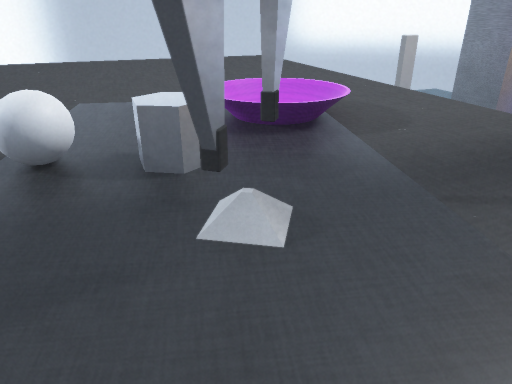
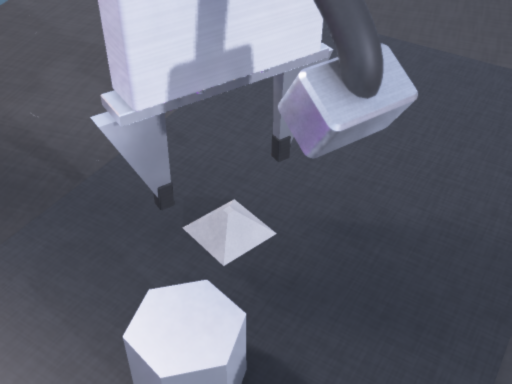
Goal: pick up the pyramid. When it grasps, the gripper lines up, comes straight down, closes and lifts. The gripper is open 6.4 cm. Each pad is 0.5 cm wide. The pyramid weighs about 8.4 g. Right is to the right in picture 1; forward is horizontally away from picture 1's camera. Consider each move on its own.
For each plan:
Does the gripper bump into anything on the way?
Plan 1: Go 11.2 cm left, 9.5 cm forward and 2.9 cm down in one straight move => Yes
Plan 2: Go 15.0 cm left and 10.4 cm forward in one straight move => Yes
